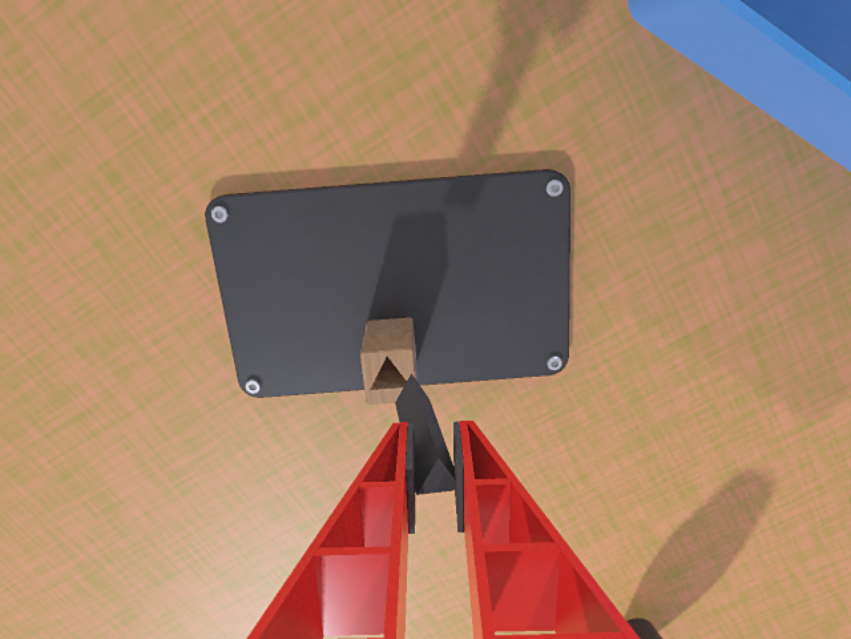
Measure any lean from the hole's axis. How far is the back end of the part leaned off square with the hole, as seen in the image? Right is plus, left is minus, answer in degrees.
8°

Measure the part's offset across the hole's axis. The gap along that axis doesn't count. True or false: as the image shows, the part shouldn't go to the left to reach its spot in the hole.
False
